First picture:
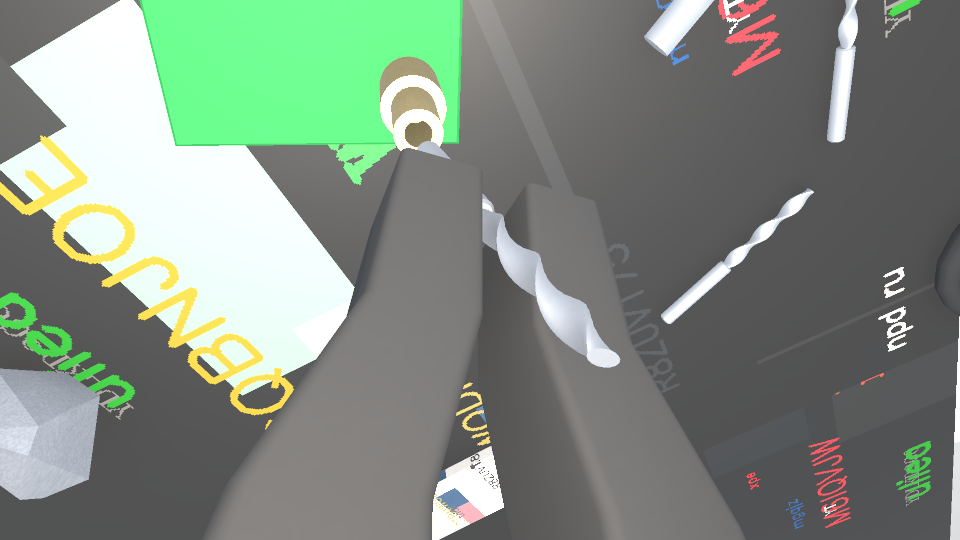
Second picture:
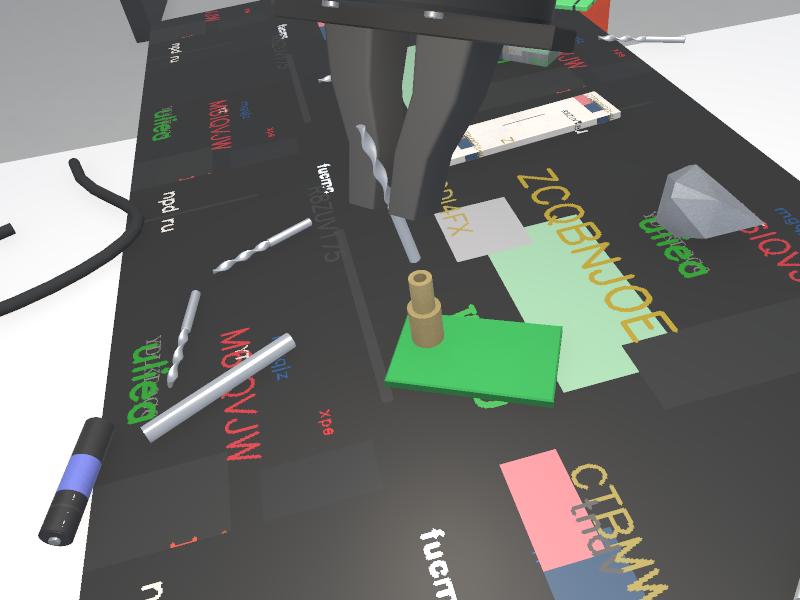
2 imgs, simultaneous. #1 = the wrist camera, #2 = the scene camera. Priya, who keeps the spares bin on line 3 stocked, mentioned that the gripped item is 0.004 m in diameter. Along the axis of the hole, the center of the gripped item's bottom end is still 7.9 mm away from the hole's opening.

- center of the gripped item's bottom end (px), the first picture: [427, 152]
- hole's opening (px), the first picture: [418, 134]
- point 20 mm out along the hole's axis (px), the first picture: [427, 181]
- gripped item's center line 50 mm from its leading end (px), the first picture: [585, 336]
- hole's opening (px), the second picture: [419, 277]
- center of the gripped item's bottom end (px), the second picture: [415, 260]
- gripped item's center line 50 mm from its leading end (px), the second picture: [364, 135]
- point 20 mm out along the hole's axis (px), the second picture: [413, 233]
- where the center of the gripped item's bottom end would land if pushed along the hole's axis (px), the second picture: [417, 277]
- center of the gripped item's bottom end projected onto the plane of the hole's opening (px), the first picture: [423, 135]

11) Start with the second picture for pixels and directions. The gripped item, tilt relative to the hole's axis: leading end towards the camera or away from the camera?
towards

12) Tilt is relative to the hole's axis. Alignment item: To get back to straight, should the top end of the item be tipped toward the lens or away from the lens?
The top end should be tipped 3° toward the lens.

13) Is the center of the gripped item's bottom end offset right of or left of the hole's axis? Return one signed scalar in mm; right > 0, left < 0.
-0.7

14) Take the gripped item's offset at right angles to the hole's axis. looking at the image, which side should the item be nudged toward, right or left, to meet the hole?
right

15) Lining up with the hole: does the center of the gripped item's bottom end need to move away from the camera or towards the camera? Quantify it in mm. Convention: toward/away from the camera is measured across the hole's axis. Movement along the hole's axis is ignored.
towards, 0.6 mm

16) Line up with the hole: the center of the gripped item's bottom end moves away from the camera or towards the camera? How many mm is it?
towards, 0.6 mm
